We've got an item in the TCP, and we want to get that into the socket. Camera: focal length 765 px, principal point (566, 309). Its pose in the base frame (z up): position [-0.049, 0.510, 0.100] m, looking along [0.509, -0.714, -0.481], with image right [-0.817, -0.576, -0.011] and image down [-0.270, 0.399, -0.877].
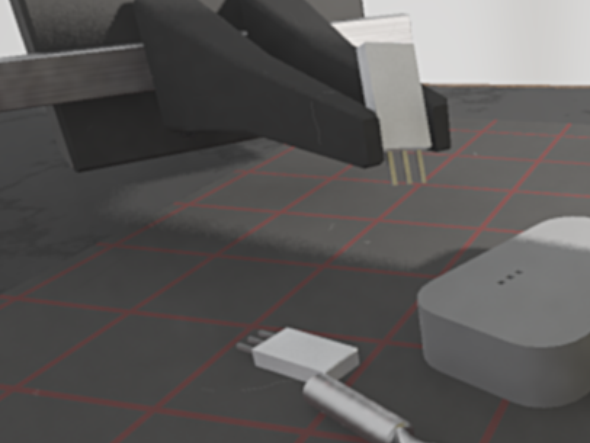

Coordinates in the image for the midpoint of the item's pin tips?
(409, 184)
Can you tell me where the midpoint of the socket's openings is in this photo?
(510, 277)
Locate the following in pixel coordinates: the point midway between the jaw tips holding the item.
(409, 133)
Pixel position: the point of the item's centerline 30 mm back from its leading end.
(385, 46)
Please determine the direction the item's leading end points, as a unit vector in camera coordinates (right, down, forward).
[0.15, 0.98, 0.09]
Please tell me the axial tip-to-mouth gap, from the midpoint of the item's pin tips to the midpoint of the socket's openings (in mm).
27.8 mm
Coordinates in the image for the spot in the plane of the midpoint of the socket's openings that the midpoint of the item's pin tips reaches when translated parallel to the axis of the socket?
(421, 295)
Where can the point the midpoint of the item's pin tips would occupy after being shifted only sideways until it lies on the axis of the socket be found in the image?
(504, 169)
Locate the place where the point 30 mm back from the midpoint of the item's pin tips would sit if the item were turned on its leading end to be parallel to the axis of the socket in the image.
(392, 42)
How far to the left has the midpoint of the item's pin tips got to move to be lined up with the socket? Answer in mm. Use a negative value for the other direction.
-21.7
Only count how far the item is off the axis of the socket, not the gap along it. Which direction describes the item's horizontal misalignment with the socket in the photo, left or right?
Left
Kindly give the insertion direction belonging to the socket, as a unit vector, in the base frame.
[0.00, 0.00, -1.00]
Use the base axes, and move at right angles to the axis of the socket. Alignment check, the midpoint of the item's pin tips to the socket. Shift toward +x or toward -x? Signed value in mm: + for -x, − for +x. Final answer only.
11.2
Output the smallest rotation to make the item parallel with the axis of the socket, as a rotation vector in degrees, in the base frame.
[-14, -20, 0]
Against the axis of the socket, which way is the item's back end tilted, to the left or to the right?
Left
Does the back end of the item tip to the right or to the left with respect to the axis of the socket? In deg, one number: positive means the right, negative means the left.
-5
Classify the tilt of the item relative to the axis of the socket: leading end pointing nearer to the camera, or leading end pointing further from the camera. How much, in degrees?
Nearer, 24°
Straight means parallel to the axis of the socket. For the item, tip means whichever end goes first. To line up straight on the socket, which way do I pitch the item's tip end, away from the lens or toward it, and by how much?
Away from the lens, 24°
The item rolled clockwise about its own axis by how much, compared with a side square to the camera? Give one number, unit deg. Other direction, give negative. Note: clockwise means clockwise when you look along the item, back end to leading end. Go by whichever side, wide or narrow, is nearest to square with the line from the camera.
-26
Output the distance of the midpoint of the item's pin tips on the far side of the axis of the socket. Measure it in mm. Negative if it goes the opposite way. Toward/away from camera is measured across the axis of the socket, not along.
-6.4
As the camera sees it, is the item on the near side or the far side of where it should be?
the near side
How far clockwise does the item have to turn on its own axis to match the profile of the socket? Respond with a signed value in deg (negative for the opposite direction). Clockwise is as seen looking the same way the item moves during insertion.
-16
